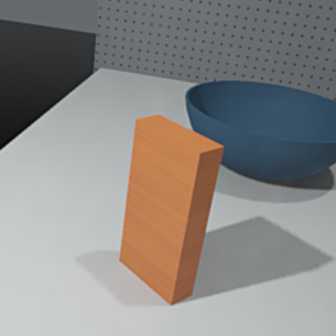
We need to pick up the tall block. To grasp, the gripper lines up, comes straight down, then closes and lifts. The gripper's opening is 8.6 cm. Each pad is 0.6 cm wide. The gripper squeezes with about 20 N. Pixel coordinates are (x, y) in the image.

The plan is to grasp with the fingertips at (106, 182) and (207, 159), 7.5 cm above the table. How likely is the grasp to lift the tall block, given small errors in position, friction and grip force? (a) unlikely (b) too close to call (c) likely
c
